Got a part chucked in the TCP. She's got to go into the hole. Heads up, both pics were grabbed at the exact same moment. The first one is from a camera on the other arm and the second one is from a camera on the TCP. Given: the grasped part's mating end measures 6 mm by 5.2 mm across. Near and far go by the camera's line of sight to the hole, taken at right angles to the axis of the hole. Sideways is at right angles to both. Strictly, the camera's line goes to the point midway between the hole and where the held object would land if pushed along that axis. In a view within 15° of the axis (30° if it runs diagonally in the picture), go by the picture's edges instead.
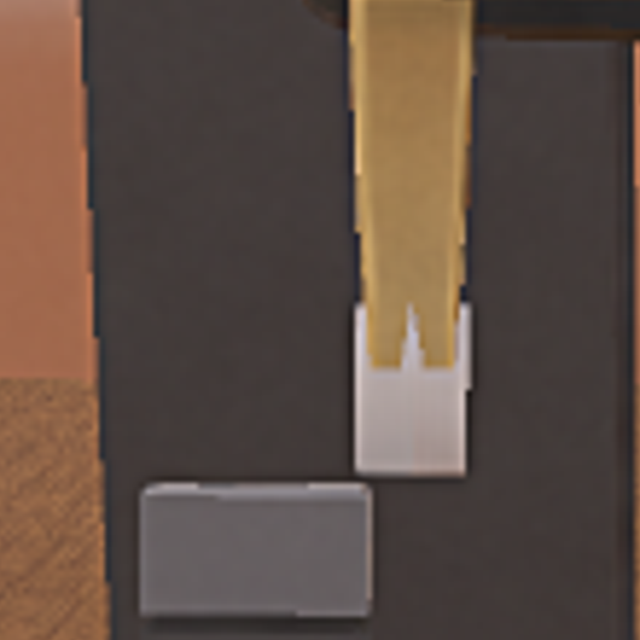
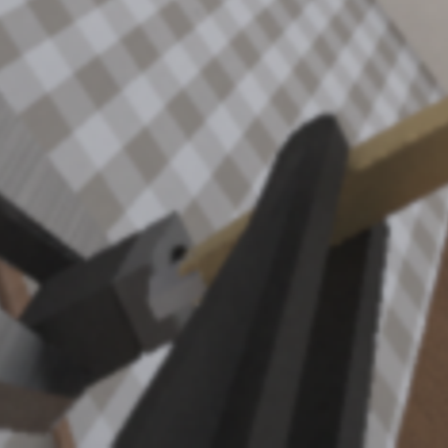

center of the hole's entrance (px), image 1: (261, 484)
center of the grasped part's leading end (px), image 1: (410, 473)
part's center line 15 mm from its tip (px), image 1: (411, 156)
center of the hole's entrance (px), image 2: (181, 269)
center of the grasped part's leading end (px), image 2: (159, 295)
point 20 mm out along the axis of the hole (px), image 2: (302, 203)
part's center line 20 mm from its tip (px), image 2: (288, 225)
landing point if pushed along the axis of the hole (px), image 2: (155, 297)
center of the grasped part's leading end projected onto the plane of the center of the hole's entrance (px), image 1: (410, 486)
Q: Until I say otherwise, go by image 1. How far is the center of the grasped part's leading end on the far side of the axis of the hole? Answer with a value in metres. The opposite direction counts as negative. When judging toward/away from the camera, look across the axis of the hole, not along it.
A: -0.0022
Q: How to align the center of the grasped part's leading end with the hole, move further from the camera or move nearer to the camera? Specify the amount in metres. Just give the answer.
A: 0.0022 m further
